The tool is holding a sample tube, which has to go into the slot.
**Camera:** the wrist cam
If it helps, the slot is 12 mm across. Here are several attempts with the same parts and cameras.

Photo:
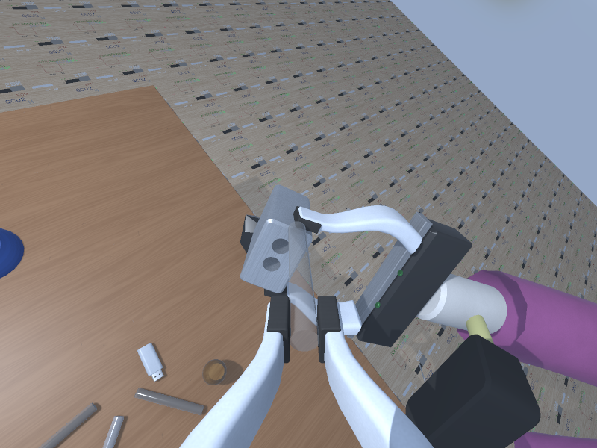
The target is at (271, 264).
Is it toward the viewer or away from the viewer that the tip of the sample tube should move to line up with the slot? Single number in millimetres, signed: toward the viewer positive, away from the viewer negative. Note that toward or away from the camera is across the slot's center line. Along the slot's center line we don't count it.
-29.9
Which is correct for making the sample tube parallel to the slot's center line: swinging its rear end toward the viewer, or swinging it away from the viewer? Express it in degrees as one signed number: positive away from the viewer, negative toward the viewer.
0
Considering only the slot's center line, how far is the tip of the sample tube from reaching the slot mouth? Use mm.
0.4 mm

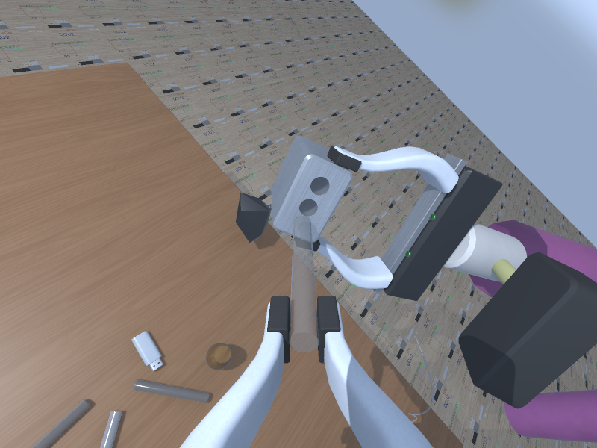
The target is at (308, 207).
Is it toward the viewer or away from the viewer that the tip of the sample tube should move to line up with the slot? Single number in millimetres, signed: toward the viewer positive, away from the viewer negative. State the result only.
6.1
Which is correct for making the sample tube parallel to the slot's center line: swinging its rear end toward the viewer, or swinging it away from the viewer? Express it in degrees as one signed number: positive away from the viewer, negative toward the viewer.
-2
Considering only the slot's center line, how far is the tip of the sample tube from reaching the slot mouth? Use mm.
5.4 mm

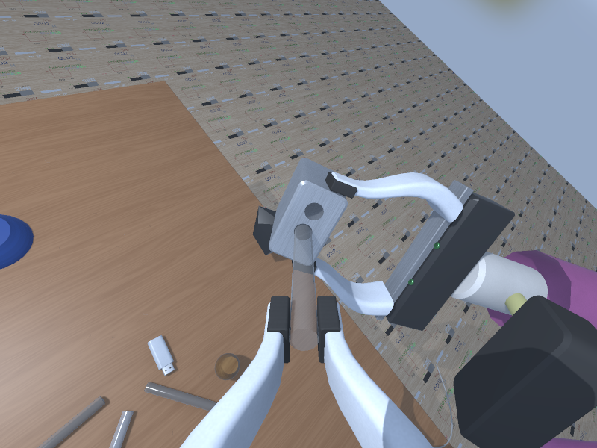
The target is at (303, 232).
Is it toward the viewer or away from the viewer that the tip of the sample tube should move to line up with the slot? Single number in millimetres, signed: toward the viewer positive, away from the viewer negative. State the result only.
-0.1
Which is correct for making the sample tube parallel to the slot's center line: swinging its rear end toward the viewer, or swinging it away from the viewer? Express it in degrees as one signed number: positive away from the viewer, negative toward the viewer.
0
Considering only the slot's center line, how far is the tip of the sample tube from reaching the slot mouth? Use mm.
0.2 mm

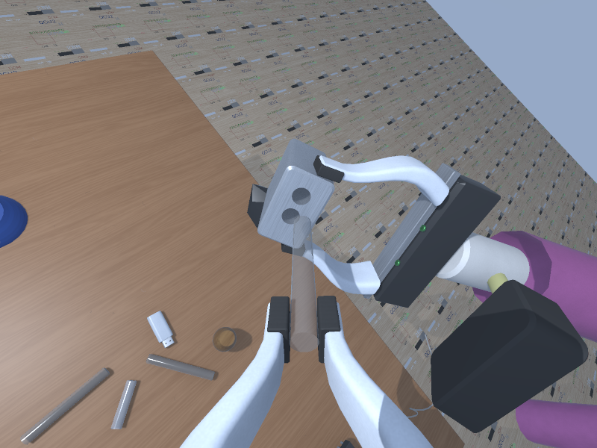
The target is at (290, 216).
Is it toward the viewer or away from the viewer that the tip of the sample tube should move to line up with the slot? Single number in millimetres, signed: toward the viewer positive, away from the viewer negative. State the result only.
0.3
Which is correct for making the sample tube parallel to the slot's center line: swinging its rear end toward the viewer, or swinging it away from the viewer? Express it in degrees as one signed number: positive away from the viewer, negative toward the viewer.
0
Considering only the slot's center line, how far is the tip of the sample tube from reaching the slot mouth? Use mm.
7.1 mm

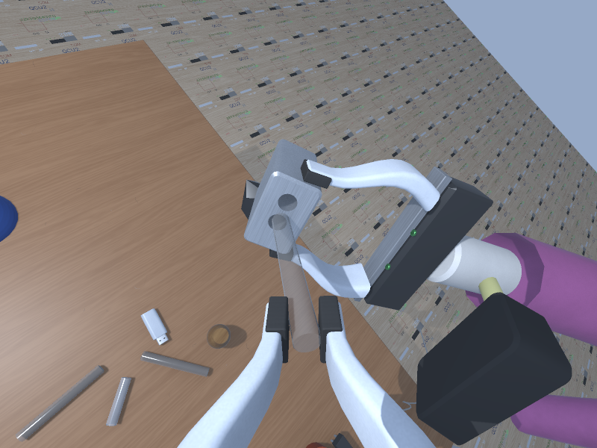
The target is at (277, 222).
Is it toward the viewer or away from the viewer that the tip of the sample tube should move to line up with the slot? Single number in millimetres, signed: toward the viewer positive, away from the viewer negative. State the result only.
-3.7
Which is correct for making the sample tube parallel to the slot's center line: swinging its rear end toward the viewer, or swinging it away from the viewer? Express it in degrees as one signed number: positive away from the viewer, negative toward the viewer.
1
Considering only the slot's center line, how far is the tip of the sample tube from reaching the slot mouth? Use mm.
2.4 mm

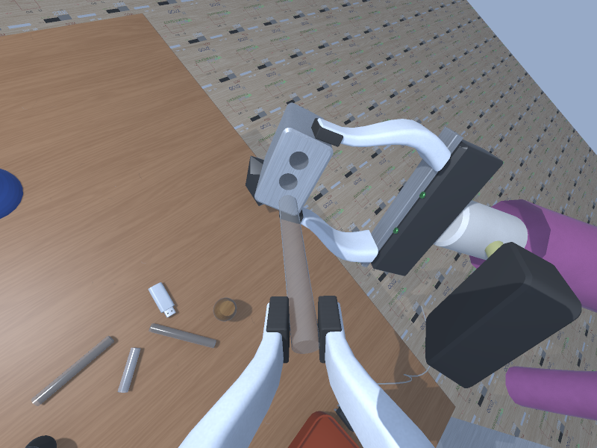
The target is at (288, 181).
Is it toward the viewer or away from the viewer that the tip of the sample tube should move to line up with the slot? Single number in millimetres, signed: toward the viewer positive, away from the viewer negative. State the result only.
4.4
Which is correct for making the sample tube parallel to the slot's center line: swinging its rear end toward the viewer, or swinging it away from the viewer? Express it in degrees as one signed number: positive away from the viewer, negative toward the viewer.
-7
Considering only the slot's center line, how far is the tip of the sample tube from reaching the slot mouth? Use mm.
17.8 mm

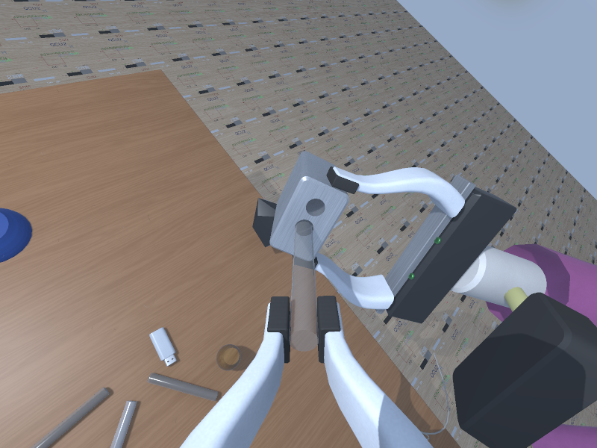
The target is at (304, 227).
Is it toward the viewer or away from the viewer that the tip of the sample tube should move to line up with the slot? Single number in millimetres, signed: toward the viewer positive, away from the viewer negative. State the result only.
-0.2
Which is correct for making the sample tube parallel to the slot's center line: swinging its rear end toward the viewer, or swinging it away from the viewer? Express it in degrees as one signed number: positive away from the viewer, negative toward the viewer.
0
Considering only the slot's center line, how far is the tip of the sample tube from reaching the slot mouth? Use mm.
0.7 mm

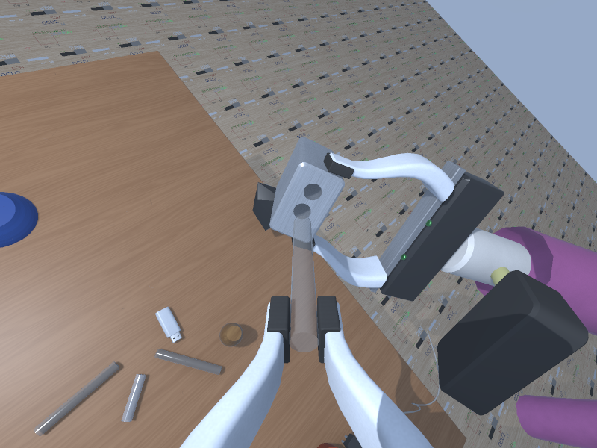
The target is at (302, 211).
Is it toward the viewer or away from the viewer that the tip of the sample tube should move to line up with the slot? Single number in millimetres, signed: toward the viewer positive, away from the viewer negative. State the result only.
0.0
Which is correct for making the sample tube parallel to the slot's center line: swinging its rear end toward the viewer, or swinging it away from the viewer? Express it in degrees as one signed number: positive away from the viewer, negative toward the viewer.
0
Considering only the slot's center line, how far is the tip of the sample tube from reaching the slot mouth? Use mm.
15.3 mm
